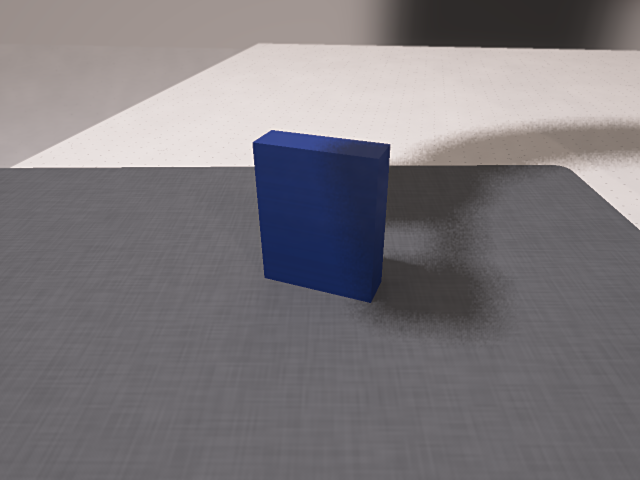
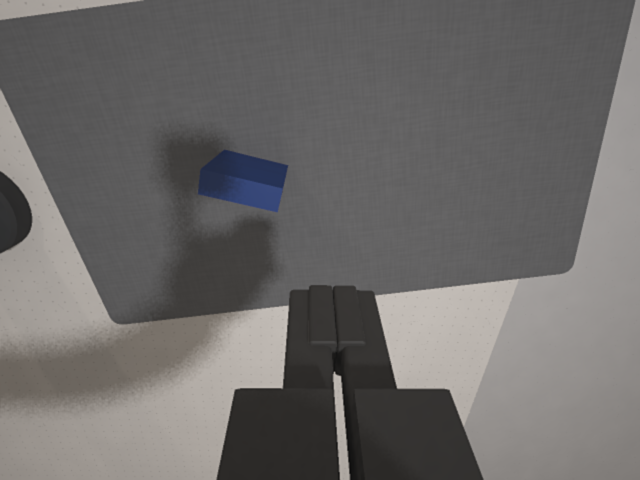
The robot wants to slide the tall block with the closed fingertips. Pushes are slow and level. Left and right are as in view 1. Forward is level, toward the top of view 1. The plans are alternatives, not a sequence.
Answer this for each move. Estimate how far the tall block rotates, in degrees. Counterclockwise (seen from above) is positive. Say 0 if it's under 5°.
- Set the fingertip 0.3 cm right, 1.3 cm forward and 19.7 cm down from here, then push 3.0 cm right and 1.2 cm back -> 0
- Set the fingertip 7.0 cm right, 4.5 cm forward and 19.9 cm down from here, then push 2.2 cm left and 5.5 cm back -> 20
